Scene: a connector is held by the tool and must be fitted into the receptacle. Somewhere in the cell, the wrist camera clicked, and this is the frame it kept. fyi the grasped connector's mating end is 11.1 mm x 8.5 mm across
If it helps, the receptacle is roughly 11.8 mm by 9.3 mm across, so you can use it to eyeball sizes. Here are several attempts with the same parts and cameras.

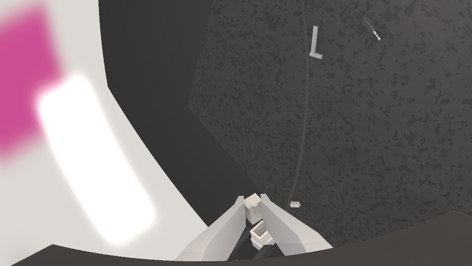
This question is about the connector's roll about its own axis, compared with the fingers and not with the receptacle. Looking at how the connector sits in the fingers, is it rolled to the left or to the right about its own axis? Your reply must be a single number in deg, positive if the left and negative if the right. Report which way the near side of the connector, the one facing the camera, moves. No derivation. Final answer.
-31
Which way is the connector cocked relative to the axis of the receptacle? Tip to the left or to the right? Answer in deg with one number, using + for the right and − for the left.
-3
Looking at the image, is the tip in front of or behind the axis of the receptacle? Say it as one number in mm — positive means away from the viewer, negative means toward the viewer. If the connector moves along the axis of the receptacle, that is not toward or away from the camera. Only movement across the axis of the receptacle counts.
4.7
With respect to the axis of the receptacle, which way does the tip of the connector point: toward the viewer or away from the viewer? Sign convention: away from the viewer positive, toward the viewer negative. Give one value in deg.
4
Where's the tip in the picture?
[255, 218]
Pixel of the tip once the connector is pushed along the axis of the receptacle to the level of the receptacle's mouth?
[257, 226]

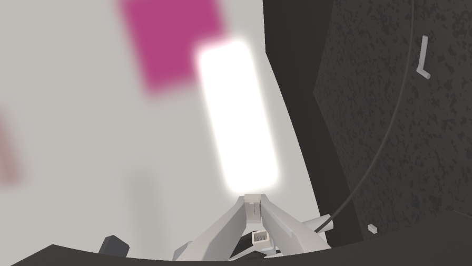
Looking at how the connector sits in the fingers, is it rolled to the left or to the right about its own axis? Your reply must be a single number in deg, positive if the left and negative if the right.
8
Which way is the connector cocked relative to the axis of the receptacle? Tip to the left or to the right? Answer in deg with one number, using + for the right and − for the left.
-10
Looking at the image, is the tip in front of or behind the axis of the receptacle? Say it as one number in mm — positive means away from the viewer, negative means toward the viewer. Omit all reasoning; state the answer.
1.1
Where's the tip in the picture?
[254, 219]
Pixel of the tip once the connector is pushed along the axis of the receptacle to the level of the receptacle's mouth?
[260, 235]
